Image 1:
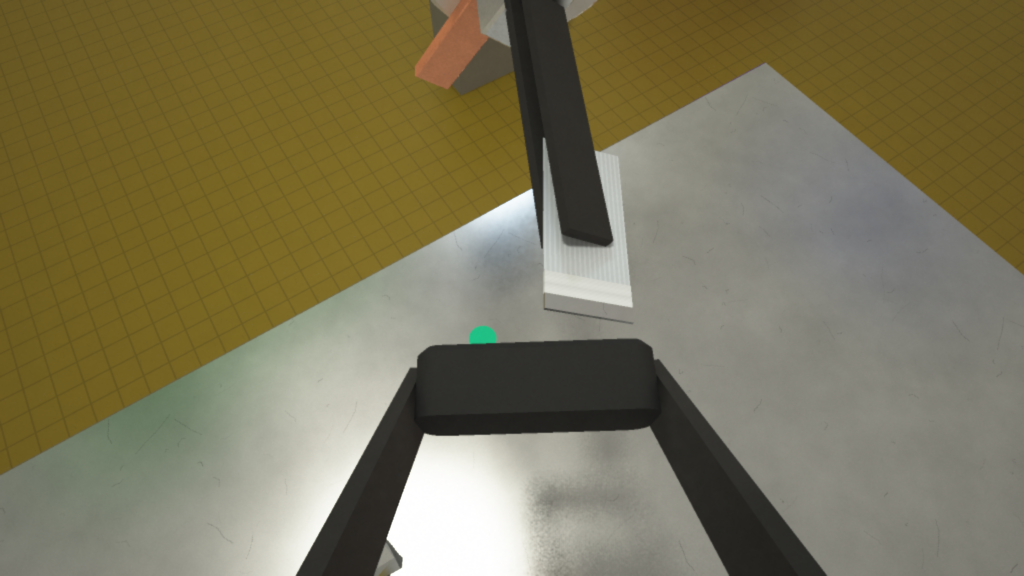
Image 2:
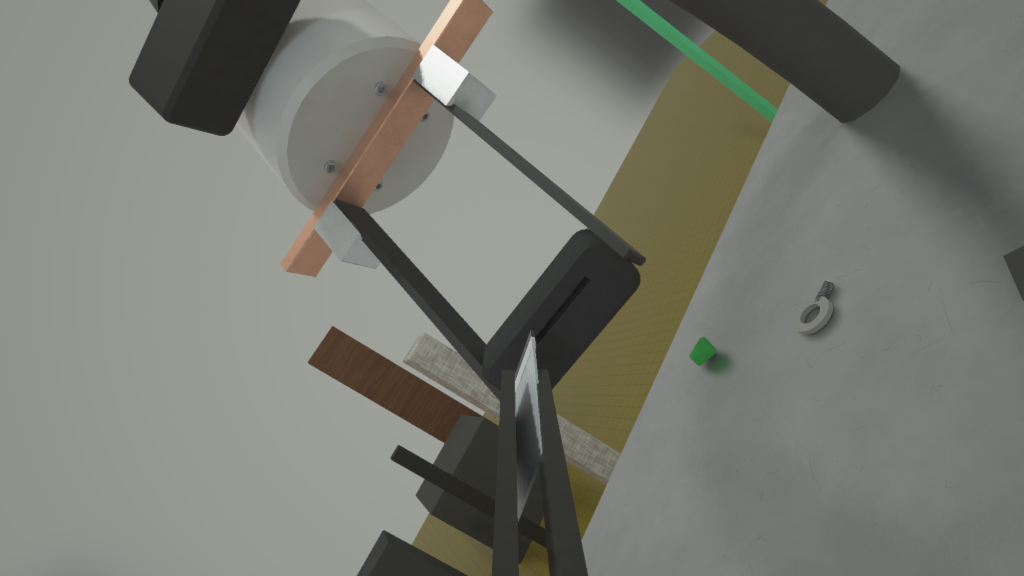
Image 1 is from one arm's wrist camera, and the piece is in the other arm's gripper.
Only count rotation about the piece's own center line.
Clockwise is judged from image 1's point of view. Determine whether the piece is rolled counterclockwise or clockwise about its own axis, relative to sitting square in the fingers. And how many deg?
18.1° counterclockwise
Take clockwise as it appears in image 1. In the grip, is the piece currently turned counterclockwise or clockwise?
Counterclockwise
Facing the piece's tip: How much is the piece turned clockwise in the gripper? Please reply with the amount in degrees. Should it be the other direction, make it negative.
-18.1
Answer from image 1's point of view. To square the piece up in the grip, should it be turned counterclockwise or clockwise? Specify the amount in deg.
18.1° clockwise
